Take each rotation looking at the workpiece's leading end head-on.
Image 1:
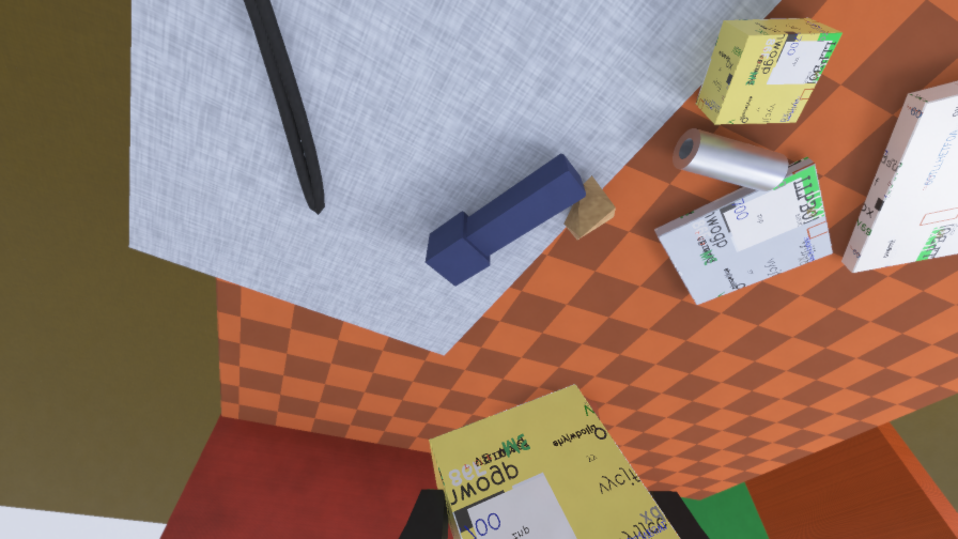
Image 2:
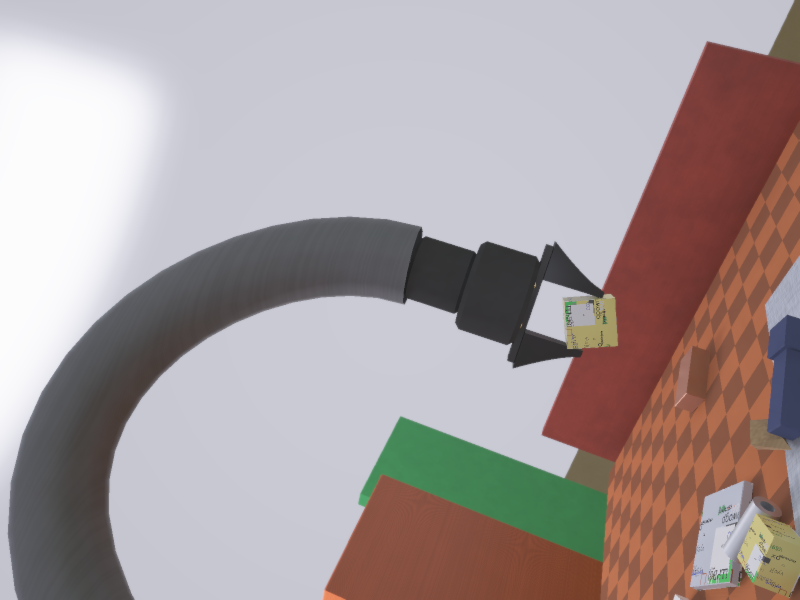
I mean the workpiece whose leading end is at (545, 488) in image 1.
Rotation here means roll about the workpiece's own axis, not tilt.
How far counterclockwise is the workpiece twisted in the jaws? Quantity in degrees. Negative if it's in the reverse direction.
+23
